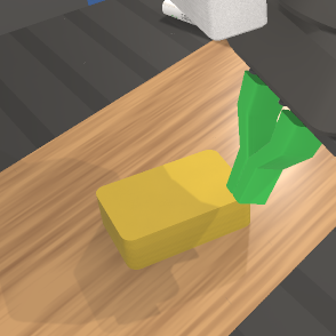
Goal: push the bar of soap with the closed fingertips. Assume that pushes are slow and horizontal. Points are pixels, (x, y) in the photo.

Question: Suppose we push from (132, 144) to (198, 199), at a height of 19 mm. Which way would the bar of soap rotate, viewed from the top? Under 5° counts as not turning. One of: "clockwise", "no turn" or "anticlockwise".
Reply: clockwise
